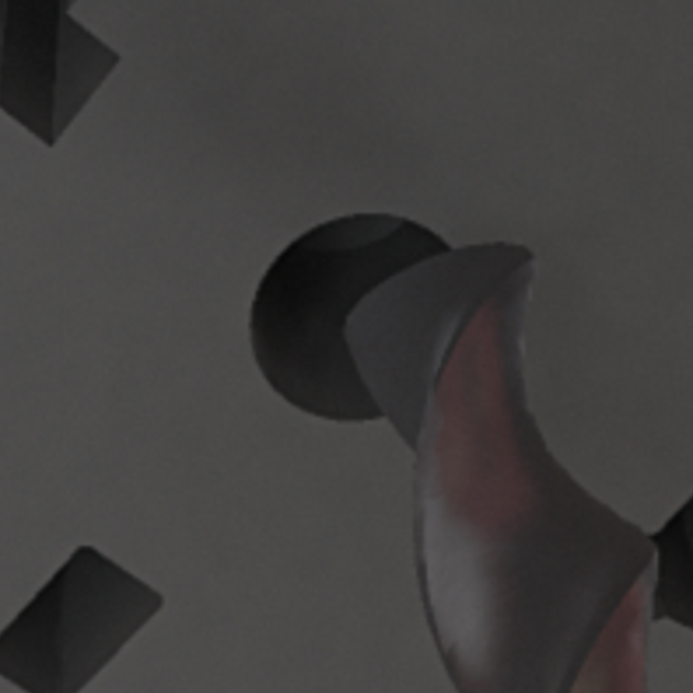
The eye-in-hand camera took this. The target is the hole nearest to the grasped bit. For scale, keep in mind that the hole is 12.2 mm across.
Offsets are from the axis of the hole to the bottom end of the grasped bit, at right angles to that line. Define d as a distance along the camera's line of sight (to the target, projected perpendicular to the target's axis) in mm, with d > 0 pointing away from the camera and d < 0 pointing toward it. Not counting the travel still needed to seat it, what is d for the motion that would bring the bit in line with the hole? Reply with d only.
3
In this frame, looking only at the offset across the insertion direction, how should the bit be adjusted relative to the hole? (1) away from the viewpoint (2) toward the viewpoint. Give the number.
1
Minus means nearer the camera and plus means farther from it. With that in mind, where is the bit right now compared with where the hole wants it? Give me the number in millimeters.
-3 mm
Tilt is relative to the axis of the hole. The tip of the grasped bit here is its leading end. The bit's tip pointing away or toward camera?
toward
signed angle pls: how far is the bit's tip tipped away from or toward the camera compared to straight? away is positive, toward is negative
-2.1°
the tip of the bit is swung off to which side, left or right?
left
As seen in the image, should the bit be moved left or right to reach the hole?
Left
